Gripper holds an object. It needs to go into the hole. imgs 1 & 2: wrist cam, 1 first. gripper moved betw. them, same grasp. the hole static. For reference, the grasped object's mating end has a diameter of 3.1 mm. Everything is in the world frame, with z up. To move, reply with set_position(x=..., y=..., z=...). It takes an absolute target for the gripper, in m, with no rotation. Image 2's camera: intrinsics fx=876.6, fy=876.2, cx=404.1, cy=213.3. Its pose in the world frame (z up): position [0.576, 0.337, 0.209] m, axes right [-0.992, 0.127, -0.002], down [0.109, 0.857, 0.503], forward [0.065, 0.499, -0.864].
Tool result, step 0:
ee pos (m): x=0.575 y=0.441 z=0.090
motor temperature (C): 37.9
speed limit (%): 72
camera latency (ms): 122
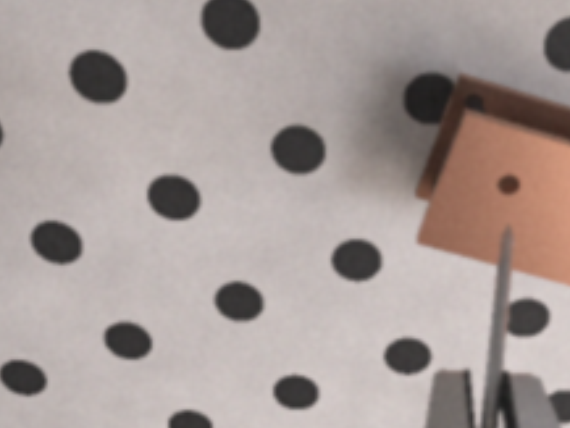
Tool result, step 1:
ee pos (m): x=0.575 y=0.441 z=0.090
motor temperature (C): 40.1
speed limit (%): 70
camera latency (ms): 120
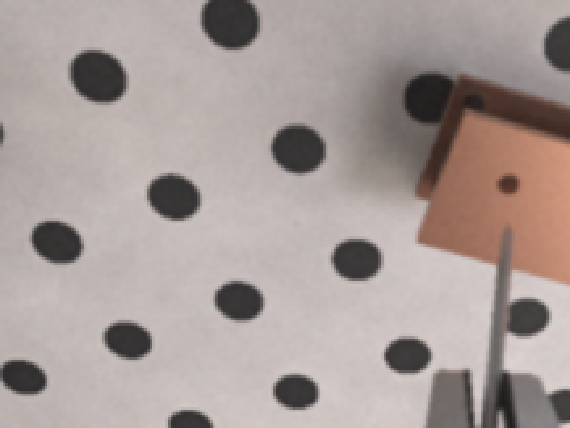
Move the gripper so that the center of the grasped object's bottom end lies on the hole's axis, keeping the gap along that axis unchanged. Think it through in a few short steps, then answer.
Now at x=0.575 y=0.441 z=0.090
Move by x=-0.002 y=0.000 z=0.000
x: 0.575 - 0.002 = 0.573
y: 0.441 + 0.000 = 0.441
z: 0.090 + 0.000 = 0.090
So: set_position(x=0.573, y=0.441, z=0.090)
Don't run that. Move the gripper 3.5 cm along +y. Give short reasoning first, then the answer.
Now at x=0.575 y=0.441 z=0.090
Move by x=0.000 y=0.035 z=0.000
x: 0.575 + 0.000 = 0.575
y: 0.441 + 0.035 = 0.476
z: 0.090 + 0.000 = 0.090
So: set_position(x=0.575, y=0.476, z=0.090)
